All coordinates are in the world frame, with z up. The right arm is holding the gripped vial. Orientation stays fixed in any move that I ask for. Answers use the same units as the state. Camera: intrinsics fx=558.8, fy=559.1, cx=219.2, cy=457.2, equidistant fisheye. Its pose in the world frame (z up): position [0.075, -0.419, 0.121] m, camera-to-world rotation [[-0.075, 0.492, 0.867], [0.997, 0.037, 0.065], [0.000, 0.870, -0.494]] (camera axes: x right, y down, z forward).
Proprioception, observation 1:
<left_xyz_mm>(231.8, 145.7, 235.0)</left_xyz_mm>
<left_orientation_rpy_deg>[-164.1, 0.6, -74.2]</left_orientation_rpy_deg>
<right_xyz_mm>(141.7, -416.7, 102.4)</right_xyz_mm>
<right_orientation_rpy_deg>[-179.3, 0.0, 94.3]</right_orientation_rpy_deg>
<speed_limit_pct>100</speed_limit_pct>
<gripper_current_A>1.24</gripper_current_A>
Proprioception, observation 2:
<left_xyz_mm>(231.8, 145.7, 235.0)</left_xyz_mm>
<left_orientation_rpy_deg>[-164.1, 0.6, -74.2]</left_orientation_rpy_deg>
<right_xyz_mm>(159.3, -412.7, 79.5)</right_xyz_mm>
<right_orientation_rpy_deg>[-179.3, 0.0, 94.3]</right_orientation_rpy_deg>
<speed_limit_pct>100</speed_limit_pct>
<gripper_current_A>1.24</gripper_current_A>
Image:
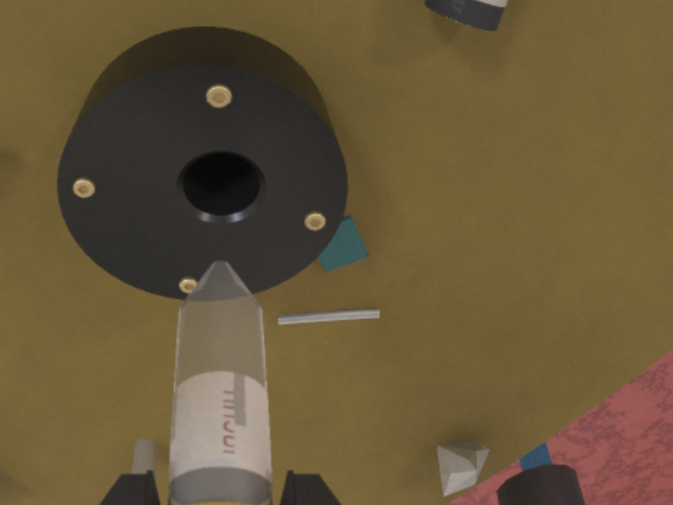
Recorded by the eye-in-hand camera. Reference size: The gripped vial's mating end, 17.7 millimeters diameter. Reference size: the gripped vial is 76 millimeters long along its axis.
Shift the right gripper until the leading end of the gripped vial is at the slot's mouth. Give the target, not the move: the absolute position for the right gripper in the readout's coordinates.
(158.4, -412.5, 46.9)
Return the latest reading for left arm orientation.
[-164.1, 0.6, -74.2]
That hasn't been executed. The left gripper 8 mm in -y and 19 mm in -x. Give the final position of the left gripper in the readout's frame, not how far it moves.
(212.8, 137.7, 235.0)
